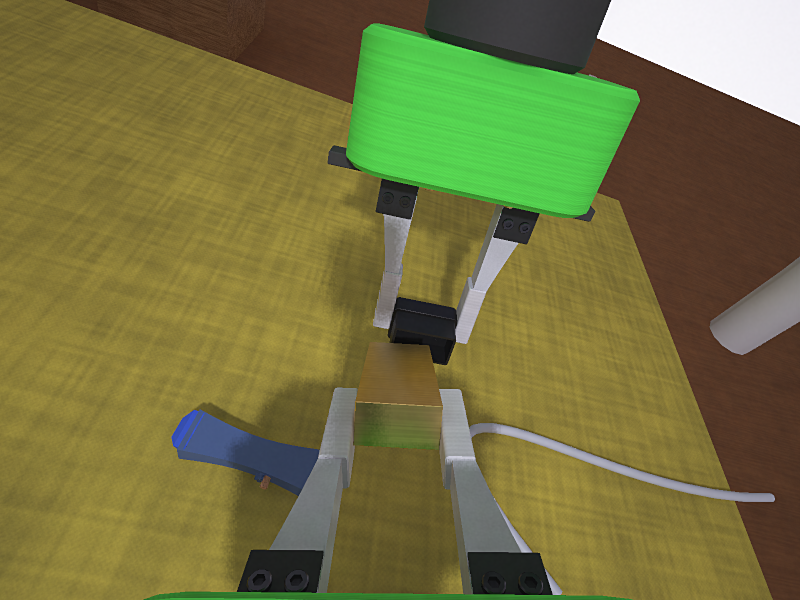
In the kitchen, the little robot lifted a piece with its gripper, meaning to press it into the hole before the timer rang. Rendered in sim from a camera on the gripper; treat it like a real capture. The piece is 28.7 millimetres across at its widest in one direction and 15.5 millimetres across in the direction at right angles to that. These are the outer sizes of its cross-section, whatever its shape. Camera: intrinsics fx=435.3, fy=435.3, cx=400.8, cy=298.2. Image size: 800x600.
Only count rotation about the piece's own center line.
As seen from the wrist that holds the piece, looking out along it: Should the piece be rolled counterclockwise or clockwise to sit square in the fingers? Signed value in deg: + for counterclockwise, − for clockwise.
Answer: 3
